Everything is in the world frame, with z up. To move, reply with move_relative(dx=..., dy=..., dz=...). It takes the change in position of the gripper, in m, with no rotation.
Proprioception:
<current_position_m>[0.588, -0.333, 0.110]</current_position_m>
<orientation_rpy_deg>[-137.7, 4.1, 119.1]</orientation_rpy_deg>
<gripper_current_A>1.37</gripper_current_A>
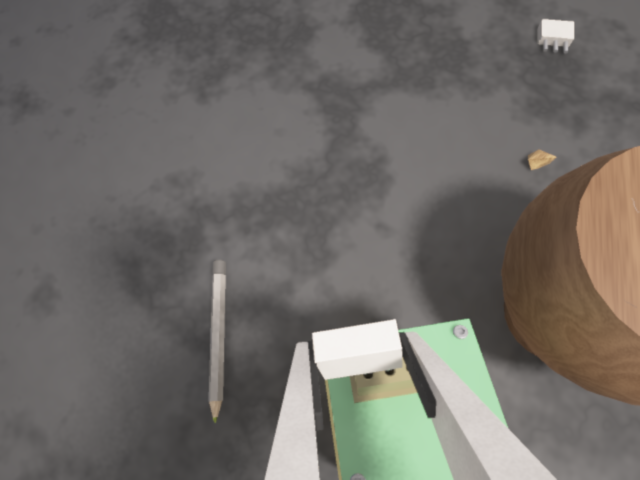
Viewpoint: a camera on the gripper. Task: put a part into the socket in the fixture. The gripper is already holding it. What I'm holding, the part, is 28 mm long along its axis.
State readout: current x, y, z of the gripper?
[0.588, -0.333, 0.110]
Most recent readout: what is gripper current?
1.37 A
